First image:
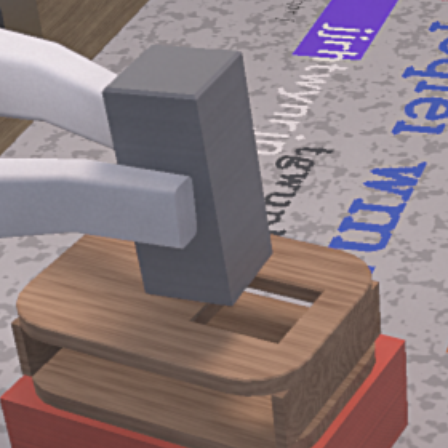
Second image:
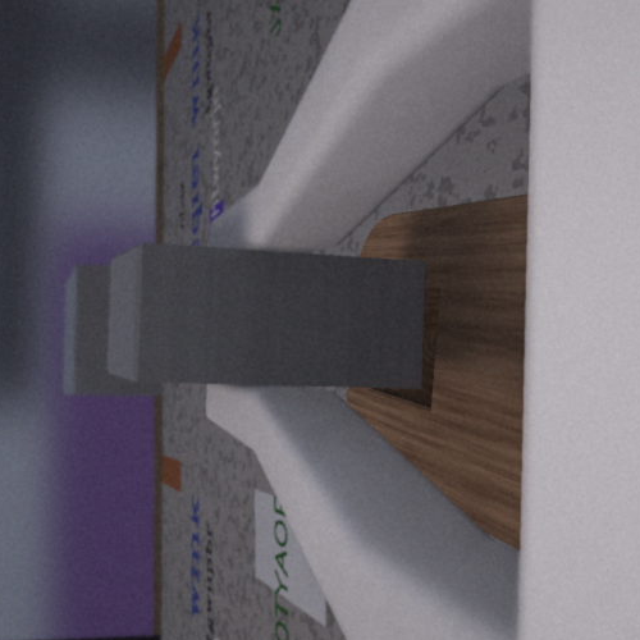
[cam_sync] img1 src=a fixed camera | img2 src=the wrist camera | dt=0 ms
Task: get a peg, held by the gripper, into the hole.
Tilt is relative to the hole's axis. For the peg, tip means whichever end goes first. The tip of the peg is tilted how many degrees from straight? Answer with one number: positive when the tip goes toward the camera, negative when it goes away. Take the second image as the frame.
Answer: -3°

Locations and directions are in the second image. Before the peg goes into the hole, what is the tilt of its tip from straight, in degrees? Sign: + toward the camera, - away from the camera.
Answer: -3°

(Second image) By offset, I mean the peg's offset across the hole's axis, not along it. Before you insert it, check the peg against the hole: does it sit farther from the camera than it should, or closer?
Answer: Closer

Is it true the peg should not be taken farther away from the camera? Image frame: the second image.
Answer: No

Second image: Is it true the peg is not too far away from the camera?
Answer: Yes

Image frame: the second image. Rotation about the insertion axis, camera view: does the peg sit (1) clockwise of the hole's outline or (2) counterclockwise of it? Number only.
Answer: 2

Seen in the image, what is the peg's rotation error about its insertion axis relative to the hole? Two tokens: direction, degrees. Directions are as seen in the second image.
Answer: anticlockwise 5

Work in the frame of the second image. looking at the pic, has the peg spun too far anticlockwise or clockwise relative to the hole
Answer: anticlockwise

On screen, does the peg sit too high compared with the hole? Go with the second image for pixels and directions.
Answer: Yes

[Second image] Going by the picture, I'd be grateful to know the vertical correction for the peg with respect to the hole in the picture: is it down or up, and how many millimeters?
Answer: Down, 3.7 mm
